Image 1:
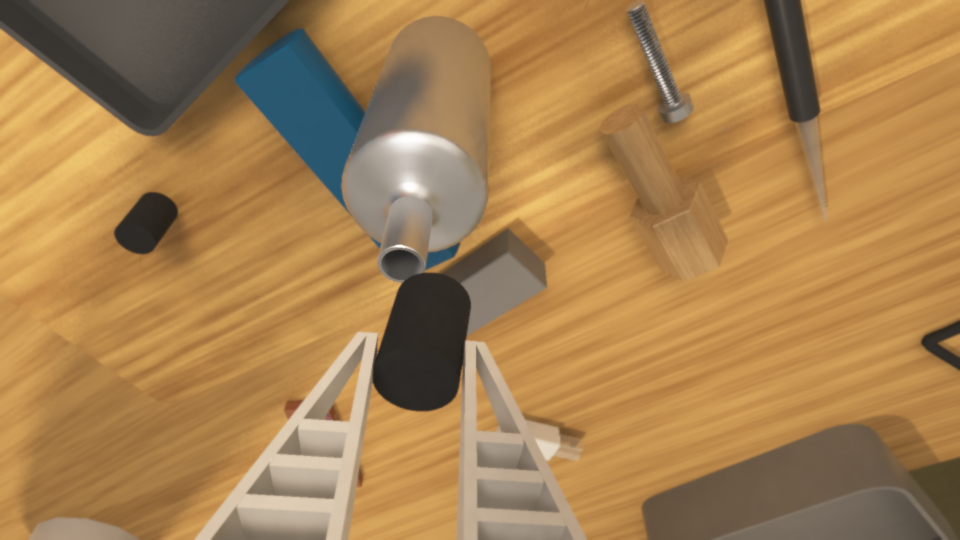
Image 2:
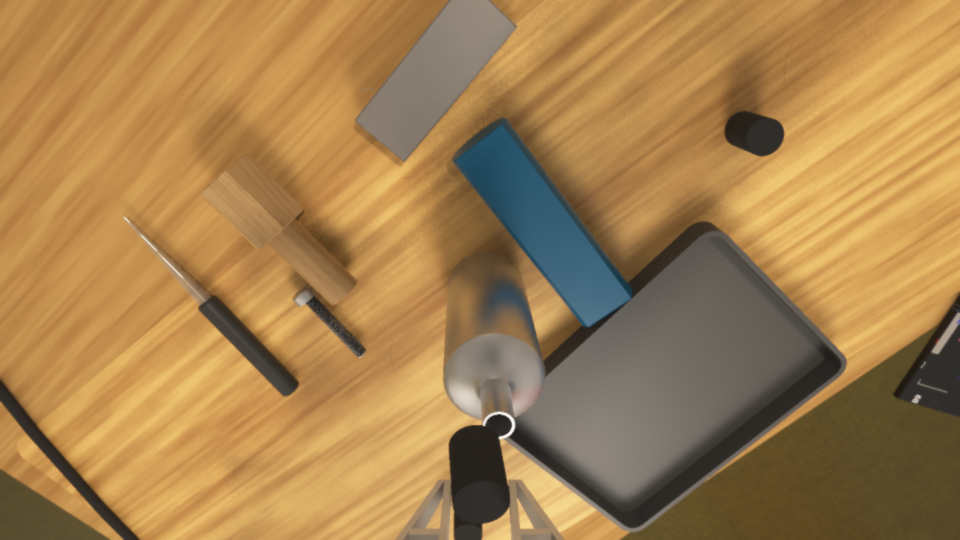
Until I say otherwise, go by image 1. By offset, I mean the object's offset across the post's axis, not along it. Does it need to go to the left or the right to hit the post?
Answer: left
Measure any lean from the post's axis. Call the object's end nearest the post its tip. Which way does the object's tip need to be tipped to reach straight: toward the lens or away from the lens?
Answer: Toward the lens, by 4°.
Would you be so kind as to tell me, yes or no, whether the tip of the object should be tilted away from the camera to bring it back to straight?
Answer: No
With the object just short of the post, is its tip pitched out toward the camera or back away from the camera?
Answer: Back away from the camera
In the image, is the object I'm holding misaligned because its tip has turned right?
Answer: Yes
